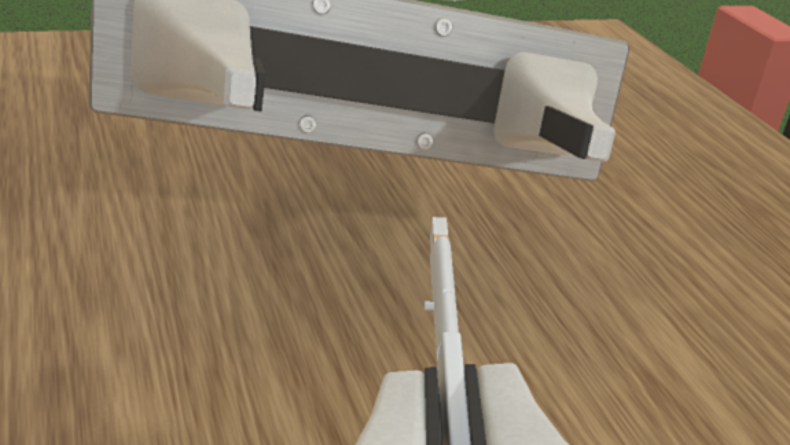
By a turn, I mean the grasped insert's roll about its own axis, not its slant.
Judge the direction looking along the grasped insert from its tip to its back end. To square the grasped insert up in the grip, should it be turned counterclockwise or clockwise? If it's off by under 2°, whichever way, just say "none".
Clockwise

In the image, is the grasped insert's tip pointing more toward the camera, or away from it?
Away

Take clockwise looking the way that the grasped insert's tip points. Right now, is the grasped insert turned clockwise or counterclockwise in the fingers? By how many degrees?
Clockwise, 9.5°
